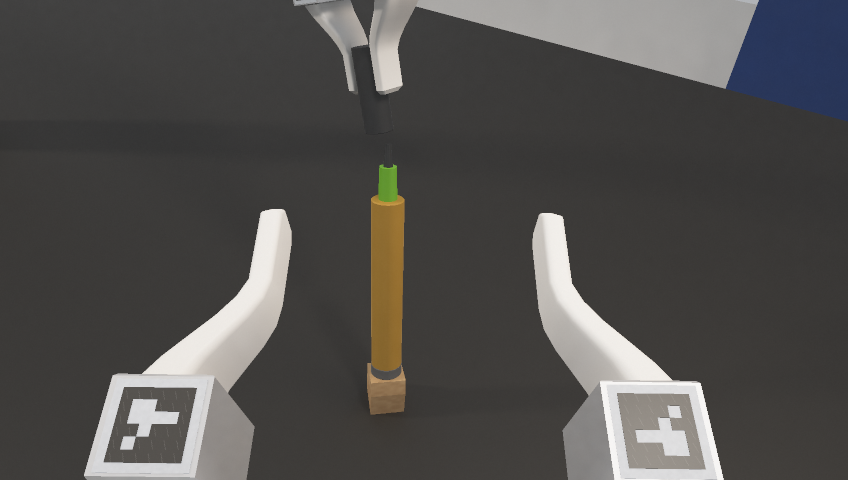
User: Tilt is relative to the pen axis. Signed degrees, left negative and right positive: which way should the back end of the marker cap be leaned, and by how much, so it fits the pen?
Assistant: +9.2°
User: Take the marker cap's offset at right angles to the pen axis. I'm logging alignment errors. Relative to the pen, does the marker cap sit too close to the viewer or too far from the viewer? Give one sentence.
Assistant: It sits too far from the viewer.
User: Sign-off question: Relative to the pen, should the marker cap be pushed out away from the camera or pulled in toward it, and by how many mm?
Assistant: In toward the camera, 3.8 mm
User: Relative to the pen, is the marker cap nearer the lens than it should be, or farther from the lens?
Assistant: Farther
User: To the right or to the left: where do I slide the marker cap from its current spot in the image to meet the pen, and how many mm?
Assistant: To the right, 4.2 mm
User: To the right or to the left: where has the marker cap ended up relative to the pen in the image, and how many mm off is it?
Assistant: To the left, 4.2 mm
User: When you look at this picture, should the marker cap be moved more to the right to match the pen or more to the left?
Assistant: right
